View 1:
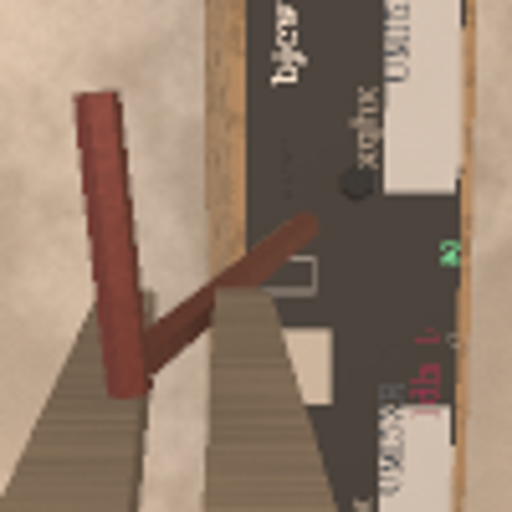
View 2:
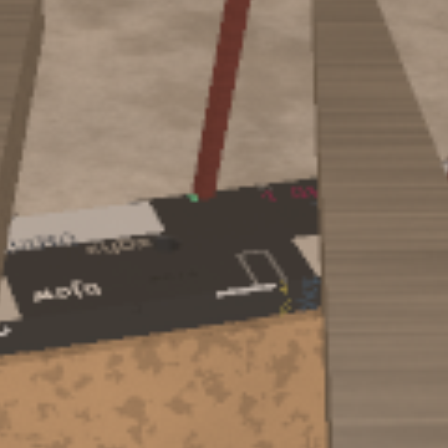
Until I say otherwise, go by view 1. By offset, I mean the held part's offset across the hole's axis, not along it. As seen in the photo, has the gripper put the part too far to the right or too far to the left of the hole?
It has put it too far to the left.
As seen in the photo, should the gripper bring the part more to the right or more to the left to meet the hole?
It should bring it more to the right.
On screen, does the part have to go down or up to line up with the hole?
Up
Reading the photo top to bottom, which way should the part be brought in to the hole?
Toward the top
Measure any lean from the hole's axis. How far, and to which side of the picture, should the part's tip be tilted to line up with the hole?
14.1° to the left
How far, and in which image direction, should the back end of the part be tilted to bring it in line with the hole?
14.1° to the right
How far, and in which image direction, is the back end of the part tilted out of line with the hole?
14.1° to the left
